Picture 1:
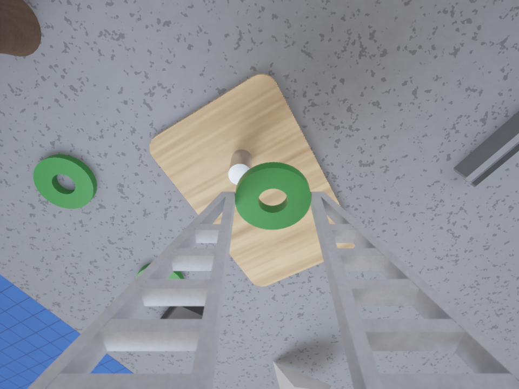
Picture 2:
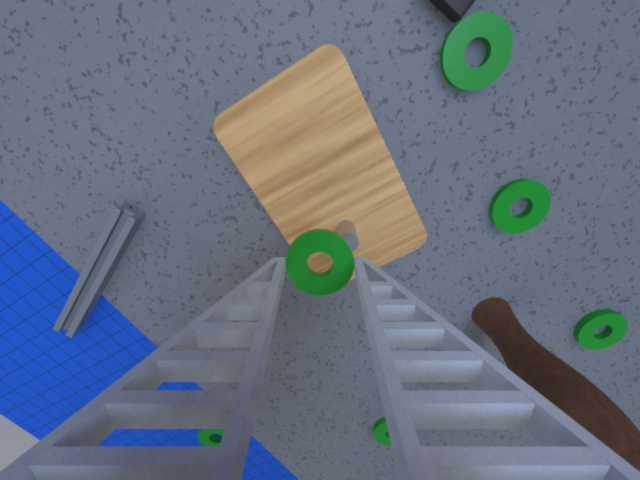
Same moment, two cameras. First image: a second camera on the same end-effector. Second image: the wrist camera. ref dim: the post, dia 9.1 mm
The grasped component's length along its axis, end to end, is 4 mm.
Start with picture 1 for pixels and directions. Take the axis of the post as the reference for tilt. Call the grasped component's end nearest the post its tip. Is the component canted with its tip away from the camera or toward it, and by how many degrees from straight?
Tip toward the camera, 7°

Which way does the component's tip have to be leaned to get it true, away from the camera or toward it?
Away

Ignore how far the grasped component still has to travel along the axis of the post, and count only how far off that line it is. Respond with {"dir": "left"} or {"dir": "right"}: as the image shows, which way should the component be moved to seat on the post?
{"dir": "left"}

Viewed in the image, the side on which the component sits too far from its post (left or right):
Right

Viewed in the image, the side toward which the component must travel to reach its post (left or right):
Left
